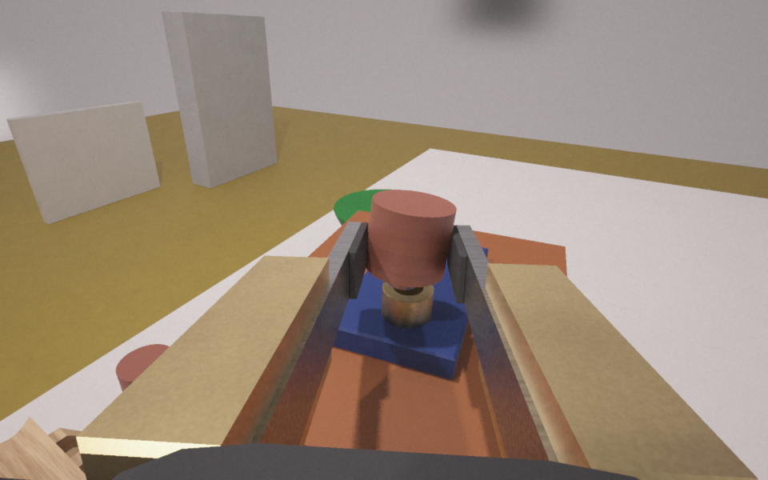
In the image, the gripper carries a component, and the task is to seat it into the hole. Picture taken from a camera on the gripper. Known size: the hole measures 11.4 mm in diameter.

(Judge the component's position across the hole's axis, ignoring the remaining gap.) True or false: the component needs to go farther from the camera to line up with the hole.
True
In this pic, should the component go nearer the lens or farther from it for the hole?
Farther
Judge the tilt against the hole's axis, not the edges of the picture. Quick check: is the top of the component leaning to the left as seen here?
No.
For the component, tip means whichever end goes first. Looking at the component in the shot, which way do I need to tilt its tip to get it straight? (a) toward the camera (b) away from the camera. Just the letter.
b
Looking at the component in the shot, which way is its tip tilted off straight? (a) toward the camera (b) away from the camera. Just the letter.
a
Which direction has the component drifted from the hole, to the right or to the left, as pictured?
It has drifted to the left.
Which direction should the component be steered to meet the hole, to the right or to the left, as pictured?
It should be steered to the right.
